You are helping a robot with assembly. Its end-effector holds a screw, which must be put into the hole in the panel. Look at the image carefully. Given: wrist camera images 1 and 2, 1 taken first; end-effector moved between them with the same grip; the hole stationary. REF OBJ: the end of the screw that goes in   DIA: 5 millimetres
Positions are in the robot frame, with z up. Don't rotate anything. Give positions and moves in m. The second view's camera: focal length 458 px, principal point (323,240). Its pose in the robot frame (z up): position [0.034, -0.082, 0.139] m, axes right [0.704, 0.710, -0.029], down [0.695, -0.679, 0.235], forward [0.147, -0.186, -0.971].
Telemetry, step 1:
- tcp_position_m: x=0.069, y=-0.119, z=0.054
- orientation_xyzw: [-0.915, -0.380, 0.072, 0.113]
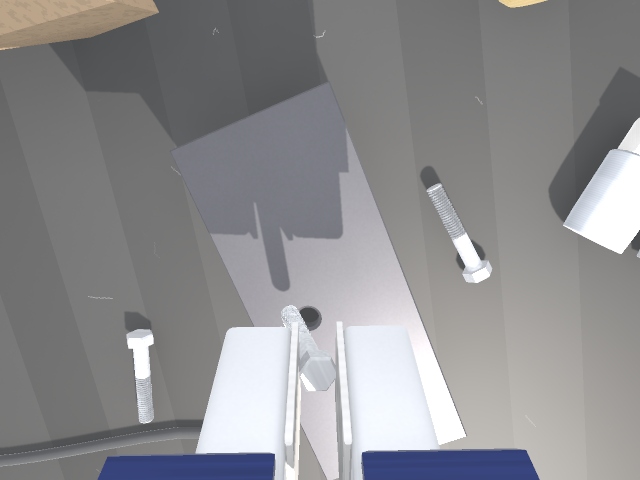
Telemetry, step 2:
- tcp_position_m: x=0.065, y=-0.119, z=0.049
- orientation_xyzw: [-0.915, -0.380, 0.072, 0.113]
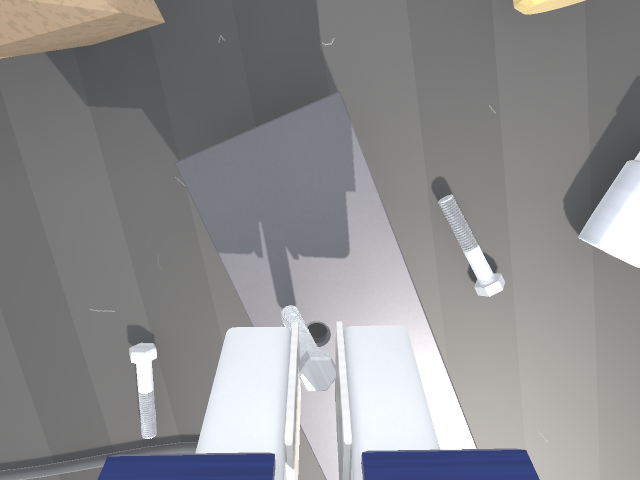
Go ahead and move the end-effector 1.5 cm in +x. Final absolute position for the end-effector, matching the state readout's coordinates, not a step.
x=0.080, y=-0.119, z=0.049

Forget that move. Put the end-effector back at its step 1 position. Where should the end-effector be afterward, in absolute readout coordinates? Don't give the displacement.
x=0.069, y=-0.119, z=0.054
